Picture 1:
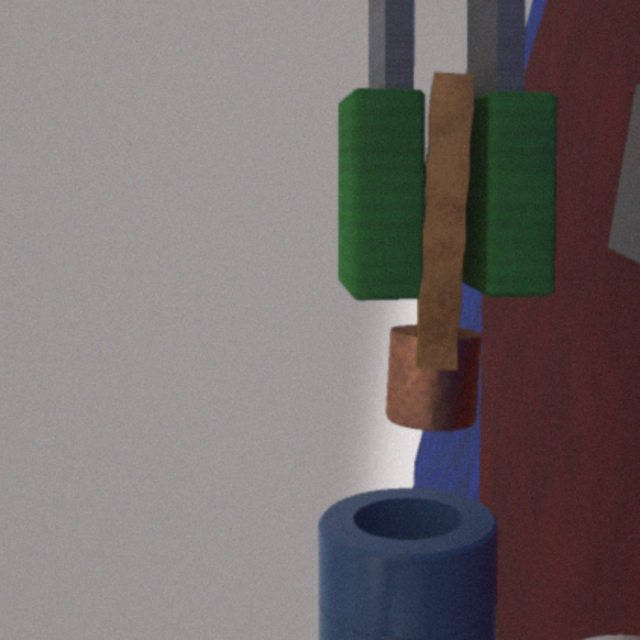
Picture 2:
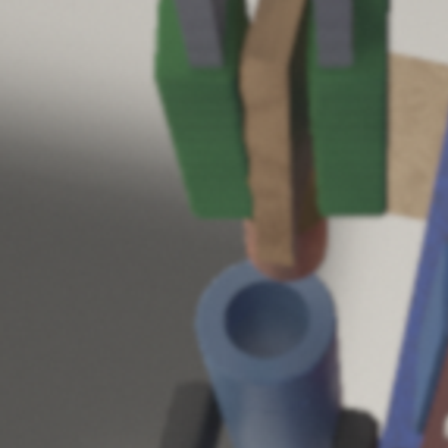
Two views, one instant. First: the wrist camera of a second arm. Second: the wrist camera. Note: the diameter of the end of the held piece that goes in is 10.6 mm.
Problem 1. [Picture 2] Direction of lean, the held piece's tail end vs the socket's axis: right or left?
right
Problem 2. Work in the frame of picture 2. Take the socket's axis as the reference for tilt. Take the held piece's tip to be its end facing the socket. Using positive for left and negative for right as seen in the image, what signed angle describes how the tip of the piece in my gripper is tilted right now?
3°
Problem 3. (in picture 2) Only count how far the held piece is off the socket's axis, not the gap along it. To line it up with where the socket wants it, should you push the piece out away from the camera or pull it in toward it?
Pull in
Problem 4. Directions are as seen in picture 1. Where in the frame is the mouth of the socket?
[407, 517]
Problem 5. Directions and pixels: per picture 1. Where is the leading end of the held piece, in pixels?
[430, 419]
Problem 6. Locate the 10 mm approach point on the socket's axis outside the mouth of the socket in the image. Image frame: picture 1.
[407, 427]
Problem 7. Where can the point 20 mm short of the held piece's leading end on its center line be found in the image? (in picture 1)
[441, 247]
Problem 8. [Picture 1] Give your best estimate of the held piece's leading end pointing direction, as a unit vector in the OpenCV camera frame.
[-0.06, 1.00, 0.03]
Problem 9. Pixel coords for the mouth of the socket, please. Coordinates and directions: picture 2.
[266, 319]
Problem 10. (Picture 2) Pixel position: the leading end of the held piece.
[287, 247]
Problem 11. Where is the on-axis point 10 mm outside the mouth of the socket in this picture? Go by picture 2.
[258, 278]
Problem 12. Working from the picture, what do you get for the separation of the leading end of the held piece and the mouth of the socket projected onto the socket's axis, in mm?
9.4
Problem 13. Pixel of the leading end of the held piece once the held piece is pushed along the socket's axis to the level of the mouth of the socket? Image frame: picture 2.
[293, 287]
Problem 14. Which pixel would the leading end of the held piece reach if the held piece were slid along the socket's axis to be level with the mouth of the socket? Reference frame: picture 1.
[430, 499]
